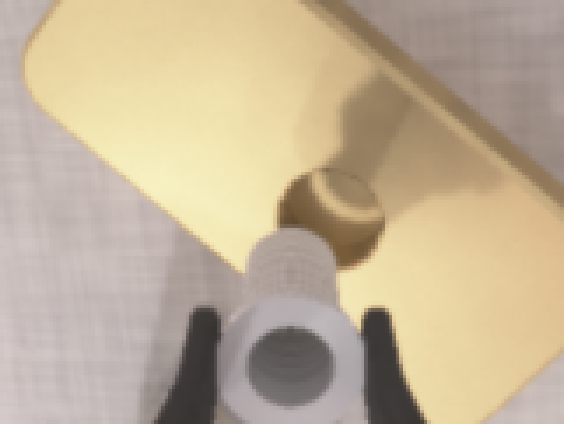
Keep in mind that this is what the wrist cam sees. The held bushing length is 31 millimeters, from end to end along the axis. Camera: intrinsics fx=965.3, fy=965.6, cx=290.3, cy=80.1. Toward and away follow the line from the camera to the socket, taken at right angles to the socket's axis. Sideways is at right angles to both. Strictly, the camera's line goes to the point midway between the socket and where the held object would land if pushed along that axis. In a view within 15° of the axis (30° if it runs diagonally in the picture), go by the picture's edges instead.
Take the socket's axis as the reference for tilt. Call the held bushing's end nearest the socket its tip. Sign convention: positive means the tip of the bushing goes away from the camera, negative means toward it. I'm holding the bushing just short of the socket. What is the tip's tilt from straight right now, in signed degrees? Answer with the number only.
6

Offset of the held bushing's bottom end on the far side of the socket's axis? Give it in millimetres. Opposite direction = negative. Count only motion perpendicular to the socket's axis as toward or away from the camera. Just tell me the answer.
6.2

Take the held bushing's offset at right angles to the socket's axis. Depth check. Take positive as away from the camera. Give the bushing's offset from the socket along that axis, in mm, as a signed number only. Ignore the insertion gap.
+6.2

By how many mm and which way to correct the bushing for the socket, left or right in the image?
2.8 mm right

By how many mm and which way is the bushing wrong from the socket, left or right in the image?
2.8 mm left

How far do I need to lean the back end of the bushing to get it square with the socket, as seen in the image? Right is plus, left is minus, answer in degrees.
-10°
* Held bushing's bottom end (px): (290, 271)
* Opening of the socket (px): (329, 221)
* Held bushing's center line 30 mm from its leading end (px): (290, 365)
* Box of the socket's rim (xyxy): [277, 172, 381, 269]
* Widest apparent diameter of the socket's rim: 105 px
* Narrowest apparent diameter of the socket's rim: 96 px
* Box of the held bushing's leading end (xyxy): [244, 228, 336, 313]
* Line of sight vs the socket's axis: 25°
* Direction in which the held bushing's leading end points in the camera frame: [0.00, -0.22, 0.97]
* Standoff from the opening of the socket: 9.9 mm
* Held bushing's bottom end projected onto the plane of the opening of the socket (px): (301, 245)
